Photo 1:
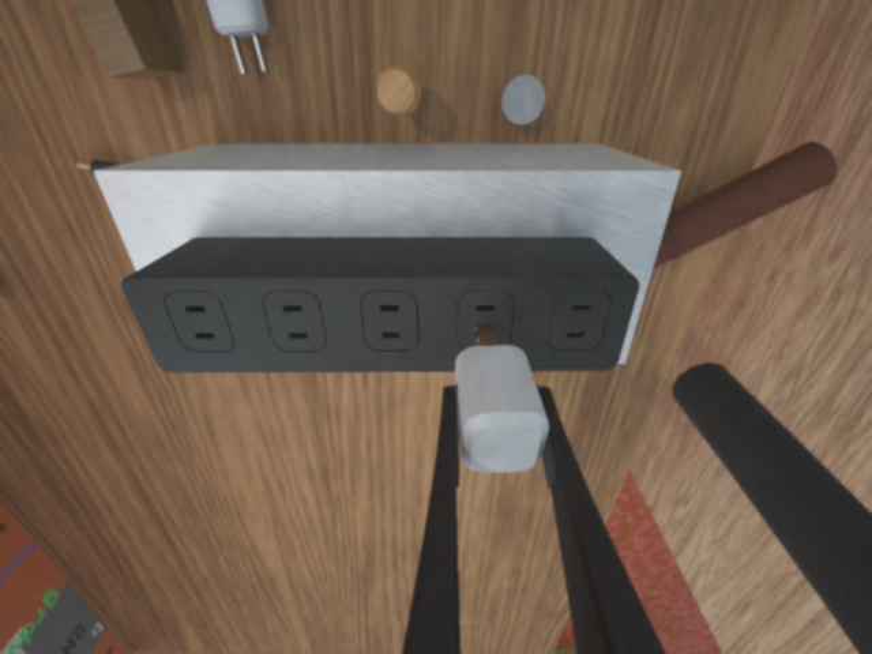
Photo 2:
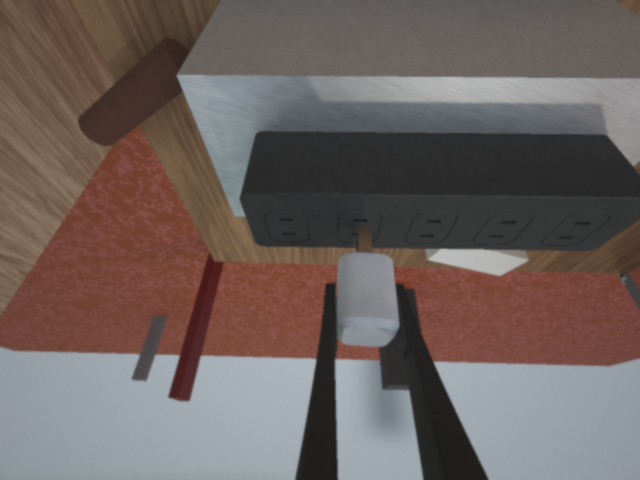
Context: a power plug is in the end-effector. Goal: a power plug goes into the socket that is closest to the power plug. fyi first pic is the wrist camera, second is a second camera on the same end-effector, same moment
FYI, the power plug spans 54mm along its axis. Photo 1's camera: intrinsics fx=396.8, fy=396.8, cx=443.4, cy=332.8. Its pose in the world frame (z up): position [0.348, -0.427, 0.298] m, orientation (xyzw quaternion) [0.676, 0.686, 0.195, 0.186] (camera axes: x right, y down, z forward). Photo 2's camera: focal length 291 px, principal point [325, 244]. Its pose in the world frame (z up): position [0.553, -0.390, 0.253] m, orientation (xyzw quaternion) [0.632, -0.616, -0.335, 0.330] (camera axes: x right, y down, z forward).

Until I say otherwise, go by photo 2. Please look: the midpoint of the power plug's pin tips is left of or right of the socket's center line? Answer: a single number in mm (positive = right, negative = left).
2

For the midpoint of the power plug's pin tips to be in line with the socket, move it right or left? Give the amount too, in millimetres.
2 mm left

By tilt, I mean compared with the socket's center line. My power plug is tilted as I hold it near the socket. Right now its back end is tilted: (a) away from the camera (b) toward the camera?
b

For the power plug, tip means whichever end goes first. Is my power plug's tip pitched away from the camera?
Yes.

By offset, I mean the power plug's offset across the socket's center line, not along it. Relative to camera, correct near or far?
Far
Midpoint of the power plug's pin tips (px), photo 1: [482, 338]
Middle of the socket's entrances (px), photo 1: [484, 322]
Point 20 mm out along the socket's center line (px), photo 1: [490, 349]
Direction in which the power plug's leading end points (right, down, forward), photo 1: [-0.04, -0.58, 0.81]
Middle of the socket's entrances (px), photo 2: [358, 228]
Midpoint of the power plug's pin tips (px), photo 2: [362, 234]
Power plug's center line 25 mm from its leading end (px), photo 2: [364, 275]
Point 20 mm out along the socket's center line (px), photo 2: [360, 260]
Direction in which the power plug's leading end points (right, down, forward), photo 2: [0.05, -0.79, 0.62]
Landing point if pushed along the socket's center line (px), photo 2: [362, 224]
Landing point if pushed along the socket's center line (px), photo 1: [480, 329]

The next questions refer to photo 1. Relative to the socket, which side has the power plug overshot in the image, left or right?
Left

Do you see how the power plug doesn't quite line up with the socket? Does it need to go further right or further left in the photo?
It needs to go further right.

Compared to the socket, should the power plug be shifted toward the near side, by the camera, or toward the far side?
Toward the near side, 3 mm.

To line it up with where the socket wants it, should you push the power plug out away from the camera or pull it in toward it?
Pull in
